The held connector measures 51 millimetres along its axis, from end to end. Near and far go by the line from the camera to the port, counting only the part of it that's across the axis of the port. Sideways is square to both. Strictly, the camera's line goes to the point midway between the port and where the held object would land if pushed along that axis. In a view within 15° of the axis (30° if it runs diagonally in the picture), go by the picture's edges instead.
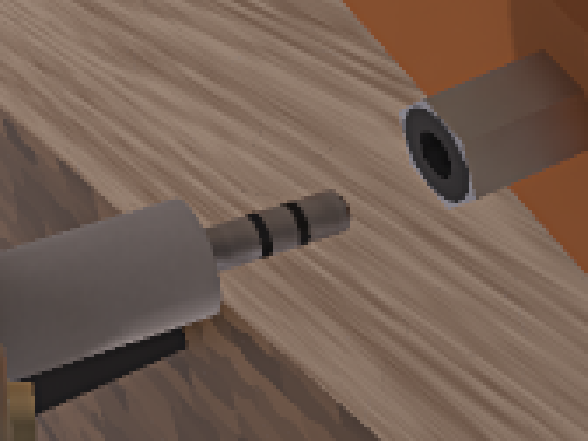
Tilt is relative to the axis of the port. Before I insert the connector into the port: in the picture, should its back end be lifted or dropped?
Dropped
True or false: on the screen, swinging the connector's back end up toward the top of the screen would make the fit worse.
True
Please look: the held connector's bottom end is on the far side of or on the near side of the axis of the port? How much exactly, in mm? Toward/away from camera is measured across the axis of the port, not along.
3.6 mm to the near side
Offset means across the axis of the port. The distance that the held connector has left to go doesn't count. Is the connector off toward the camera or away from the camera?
toward the camera
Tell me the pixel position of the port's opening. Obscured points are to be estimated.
(436, 154)
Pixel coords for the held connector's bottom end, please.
(342, 208)
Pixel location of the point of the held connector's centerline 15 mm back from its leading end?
(182, 259)
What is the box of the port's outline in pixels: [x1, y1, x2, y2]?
[420, 130, 452, 178]
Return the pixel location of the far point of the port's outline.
(425, 158)
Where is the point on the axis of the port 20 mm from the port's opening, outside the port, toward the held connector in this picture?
(242, 237)
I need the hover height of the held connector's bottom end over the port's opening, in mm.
12.1
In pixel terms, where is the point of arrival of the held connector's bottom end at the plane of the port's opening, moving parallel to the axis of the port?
(460, 157)
